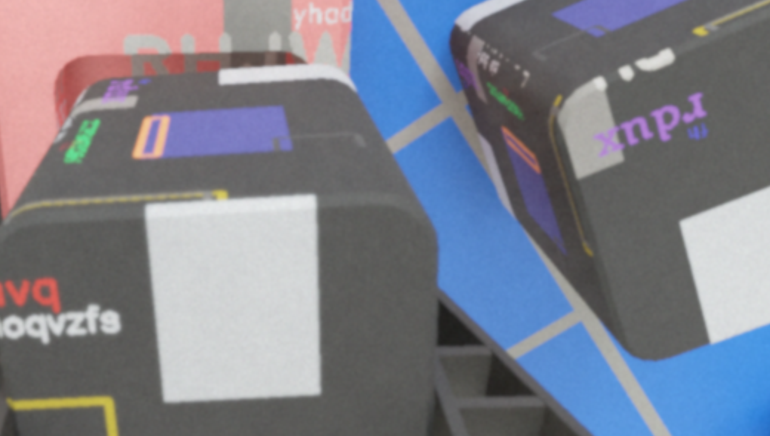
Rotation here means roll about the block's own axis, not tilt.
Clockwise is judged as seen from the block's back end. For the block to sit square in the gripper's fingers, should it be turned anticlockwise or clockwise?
Clockwise

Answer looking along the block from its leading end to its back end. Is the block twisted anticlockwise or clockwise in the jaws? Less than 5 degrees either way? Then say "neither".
neither

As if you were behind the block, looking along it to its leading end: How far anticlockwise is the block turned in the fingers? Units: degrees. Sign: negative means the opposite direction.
2.5
